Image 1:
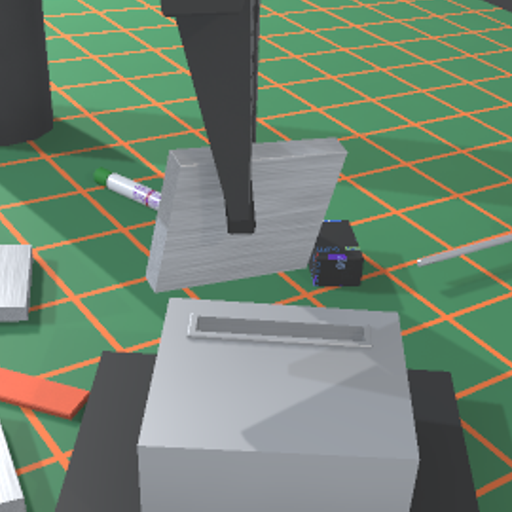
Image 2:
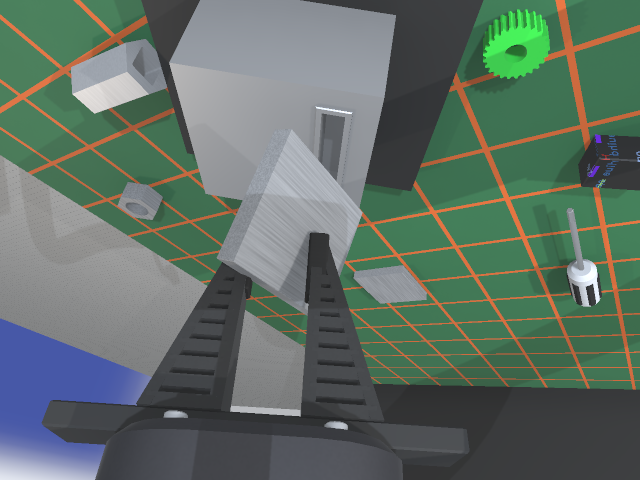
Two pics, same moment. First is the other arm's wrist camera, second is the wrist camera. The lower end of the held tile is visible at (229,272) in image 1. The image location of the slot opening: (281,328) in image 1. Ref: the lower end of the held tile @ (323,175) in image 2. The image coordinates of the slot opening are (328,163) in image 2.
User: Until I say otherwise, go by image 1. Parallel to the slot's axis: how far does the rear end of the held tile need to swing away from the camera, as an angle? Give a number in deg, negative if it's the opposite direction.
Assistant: 10

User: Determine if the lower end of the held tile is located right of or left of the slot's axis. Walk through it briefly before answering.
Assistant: Leading end at (229,272), slot at (281,328)
Gap along the axis ≈ 18.9 mm
Pushed straight in, it lands at (228,324)
Its miss has a component of 53.3 px left
Scale that way ≈ 3.21 px/mm
Offset = 53.3 / 3.21 = 16.6 mm
So: left

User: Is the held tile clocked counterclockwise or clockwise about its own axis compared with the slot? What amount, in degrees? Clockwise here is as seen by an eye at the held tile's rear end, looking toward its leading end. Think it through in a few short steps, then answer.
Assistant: Across its leading end, its midline runs from (149,285) to (300,261)
Matched to the slot, that would run from (143,252) to (311,291)
So it's rolled about 31° counterclockwise
So: counterclockwise, 31°

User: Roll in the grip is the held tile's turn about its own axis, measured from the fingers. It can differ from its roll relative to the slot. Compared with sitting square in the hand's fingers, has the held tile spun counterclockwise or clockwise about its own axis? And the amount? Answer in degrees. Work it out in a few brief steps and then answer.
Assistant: Across its leading end, its midline runs from (149,285) to (300,261)
Square in the fingers, that would run from (144,250) to (311,294)
So it's rolled about 34° counterclockwise
So: counterclockwise, 34°
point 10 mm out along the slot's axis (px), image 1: (283,301)
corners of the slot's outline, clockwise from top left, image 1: (197,315), (363,326), (364,341), (195,331)
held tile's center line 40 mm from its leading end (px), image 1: (259,163)
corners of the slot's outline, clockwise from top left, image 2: (321,113), (345,117), (333,203), (315,199)
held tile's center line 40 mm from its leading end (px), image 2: (281,281)
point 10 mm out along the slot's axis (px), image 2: (324,183)
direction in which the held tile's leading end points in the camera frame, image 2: [0.34, -0.89, 0.30]
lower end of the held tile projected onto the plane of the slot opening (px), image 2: (332,134)

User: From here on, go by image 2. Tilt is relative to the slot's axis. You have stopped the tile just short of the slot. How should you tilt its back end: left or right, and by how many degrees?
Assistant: Right, 9°

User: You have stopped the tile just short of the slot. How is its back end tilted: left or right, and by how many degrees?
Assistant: Left, 9°
